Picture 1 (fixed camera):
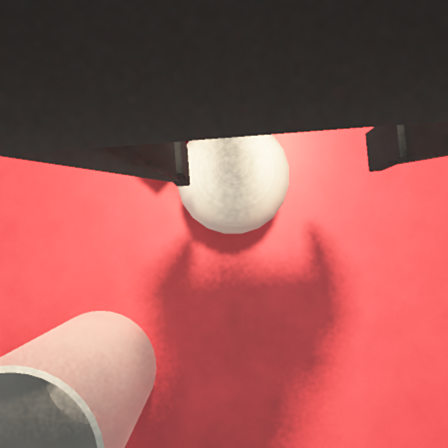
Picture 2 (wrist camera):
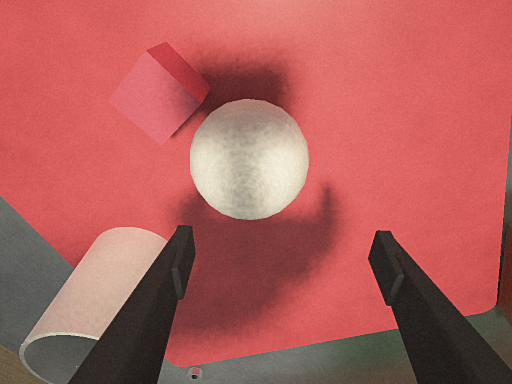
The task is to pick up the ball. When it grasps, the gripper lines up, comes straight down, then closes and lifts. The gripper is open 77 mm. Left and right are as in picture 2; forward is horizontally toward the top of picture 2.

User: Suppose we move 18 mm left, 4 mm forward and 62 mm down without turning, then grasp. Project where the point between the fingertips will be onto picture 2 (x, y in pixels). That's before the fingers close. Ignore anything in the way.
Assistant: [248, 165]

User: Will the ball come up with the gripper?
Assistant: Yes

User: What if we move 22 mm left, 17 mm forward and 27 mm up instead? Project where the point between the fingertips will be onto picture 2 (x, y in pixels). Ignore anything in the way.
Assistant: [221, 259]

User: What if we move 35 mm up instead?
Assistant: [287, 313]

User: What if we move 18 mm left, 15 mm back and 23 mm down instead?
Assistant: [245, 232]

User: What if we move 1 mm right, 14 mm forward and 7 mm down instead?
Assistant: [286, 206]
